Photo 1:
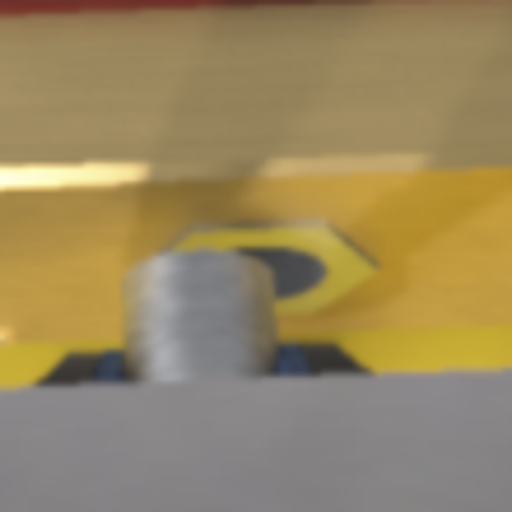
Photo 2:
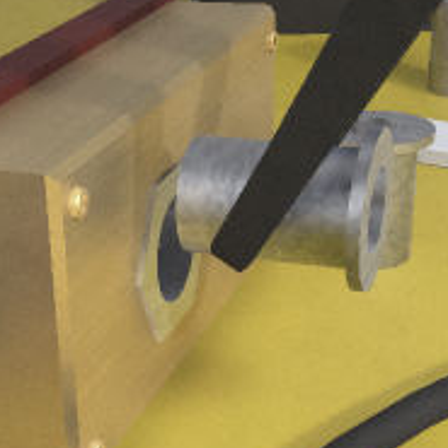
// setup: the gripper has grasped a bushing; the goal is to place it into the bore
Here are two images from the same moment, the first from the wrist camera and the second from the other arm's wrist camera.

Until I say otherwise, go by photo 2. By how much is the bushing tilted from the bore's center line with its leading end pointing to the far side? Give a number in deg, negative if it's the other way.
-0.8
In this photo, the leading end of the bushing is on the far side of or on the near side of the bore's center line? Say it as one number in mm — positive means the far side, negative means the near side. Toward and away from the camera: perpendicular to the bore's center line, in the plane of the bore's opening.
-12
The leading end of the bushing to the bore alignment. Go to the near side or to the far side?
Far side
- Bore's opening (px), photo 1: (256, 275)
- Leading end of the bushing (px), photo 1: (197, 281)
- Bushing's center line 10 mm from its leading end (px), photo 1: (201, 362)
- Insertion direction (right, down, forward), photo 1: [-0.03, -0.92, 0.39]
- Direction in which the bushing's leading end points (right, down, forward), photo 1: [-0.05, -0.92, 0.38]
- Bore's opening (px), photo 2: (176, 248)
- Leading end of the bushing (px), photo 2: (194, 193)
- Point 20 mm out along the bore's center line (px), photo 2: (296, 261)
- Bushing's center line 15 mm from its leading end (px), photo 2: (291, 202)
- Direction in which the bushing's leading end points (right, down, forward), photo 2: [-0.93, -0.15, 0.33]
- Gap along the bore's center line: 6 mm
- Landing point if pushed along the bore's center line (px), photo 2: (157, 190)
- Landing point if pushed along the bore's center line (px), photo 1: (195, 235)
